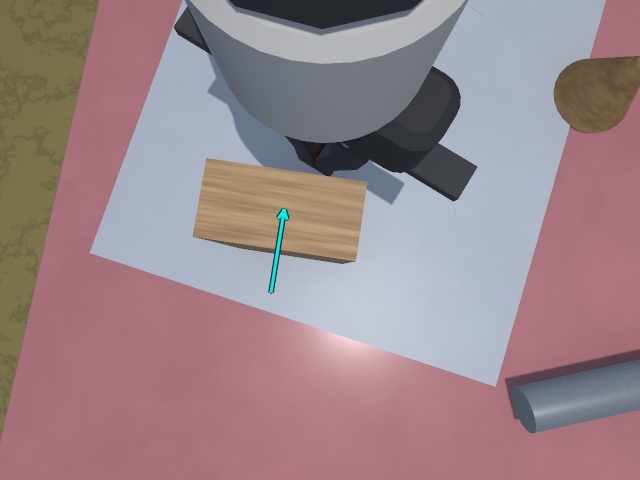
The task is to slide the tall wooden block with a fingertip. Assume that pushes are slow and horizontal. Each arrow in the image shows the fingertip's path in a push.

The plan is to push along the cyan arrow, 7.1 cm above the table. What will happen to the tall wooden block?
It starts to tip over.
